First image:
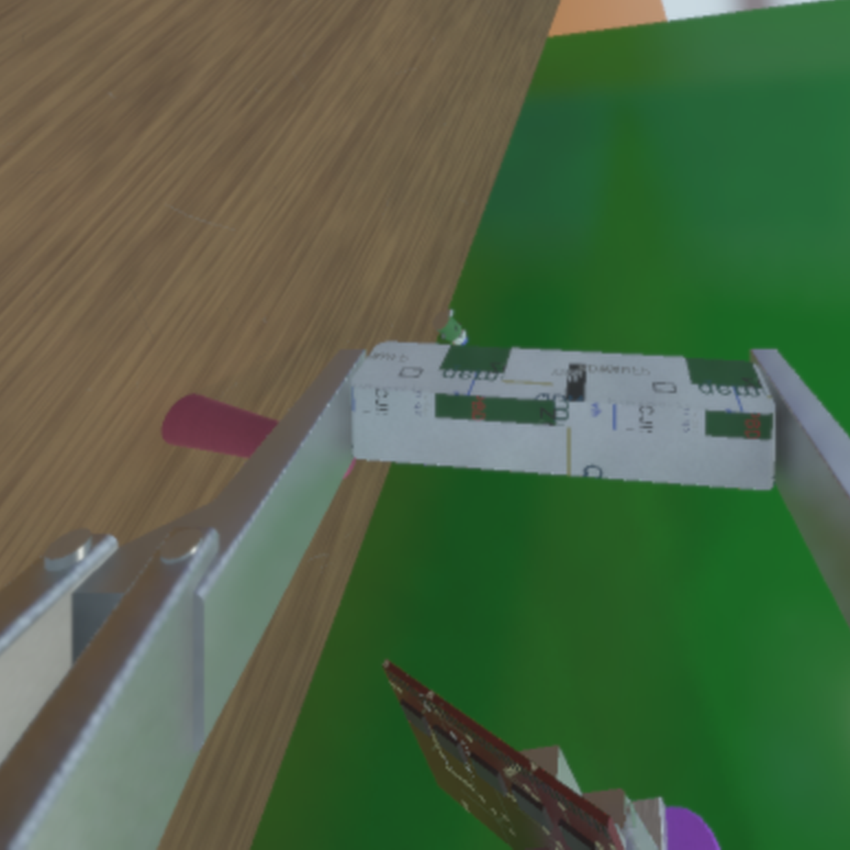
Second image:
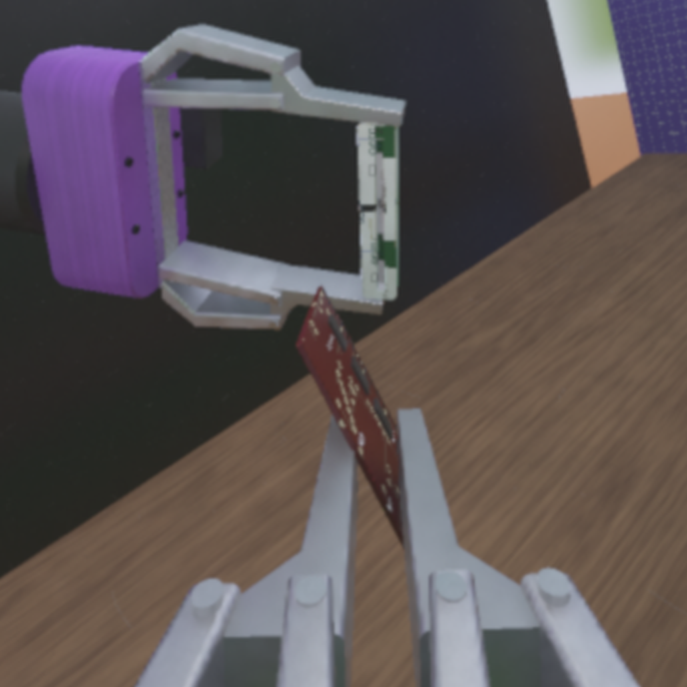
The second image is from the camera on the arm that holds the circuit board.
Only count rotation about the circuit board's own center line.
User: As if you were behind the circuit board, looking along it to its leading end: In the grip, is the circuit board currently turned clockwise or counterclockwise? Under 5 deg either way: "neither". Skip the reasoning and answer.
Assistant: counterclockwise
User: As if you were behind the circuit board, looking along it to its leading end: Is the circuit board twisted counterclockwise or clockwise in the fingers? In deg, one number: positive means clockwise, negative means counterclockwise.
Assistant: -26
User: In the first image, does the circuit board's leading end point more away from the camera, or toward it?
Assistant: toward
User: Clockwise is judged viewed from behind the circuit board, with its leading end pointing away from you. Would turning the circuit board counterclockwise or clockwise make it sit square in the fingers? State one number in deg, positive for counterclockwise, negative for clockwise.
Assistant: -26
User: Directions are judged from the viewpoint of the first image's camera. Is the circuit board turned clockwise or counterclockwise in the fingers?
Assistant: clockwise
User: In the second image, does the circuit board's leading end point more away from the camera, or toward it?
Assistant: away
